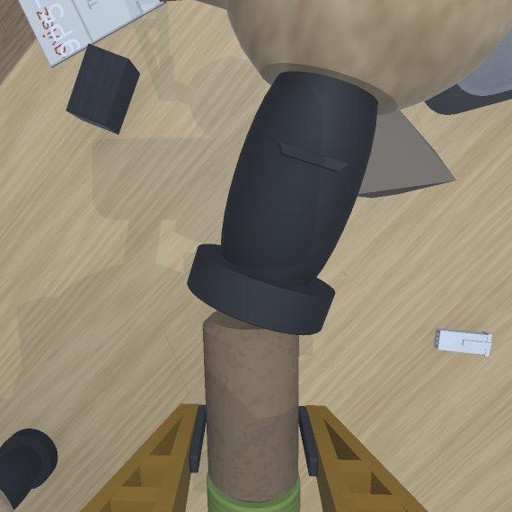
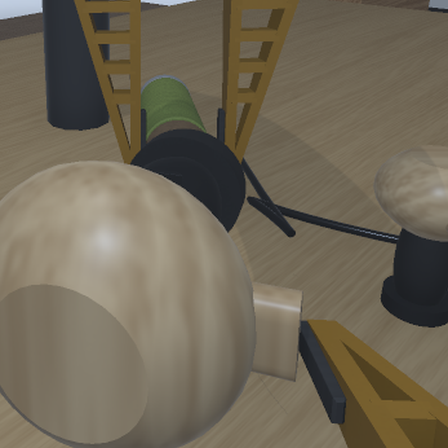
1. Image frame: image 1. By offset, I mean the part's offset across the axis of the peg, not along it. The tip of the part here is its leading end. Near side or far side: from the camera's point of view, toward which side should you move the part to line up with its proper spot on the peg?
Far side
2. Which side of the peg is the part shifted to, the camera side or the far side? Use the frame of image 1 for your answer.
The camera side, 7 mm.
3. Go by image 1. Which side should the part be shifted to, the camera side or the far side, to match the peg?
The far side, 7 mm.
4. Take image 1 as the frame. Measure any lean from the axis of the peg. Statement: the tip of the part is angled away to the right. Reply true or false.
false
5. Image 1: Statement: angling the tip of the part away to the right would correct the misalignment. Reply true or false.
true
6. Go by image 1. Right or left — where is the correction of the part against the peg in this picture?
Left
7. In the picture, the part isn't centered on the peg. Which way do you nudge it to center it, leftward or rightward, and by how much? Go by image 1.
Leftward, 1 mm
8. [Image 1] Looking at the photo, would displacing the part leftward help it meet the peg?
Yes
